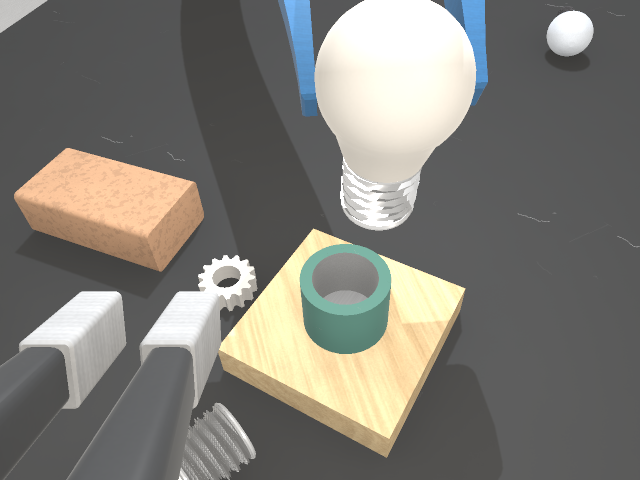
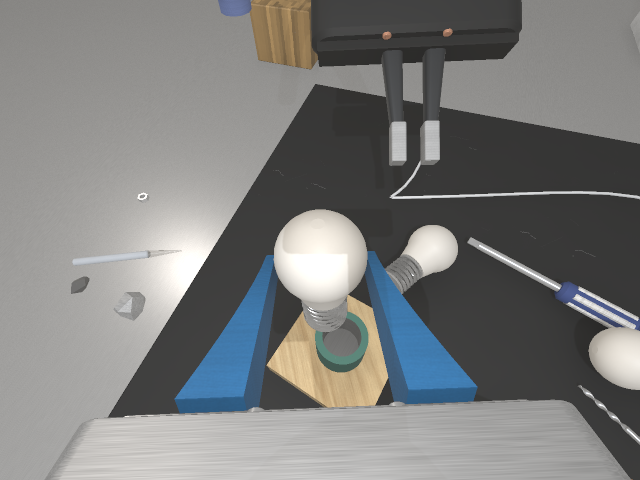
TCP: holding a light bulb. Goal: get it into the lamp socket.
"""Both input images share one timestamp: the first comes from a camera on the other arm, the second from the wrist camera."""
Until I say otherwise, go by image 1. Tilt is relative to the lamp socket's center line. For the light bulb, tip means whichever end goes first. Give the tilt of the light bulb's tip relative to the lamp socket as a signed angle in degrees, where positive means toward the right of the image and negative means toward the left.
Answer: -3°
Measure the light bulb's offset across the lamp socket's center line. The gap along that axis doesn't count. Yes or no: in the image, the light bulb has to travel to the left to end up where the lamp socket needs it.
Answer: Yes
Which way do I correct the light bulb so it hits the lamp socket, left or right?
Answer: left
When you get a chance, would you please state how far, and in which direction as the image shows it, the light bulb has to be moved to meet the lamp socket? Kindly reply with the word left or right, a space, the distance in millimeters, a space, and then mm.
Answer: left 11.1 mm
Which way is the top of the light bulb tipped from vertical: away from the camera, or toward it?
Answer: toward
